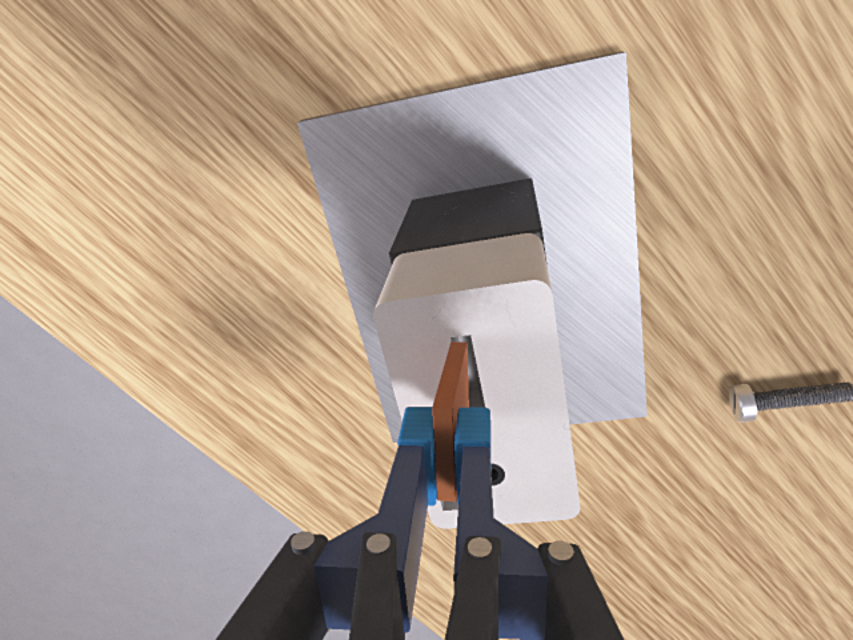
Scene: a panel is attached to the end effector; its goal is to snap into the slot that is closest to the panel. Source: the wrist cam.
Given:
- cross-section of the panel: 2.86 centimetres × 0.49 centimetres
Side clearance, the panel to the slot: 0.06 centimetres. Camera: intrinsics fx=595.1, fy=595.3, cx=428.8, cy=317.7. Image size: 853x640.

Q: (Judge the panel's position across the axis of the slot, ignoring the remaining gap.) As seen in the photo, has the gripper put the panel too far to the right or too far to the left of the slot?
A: It has put it too far to the left.

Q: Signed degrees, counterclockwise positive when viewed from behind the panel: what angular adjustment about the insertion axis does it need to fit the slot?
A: +9

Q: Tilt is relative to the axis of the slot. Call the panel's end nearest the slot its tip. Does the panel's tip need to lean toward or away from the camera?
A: It needs to lean toward the camera.

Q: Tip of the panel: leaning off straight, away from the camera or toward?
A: Away

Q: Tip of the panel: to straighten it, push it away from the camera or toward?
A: Toward

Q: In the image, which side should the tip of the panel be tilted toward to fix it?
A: Left

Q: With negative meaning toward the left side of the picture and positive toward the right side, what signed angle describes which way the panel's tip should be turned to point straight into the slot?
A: -3°
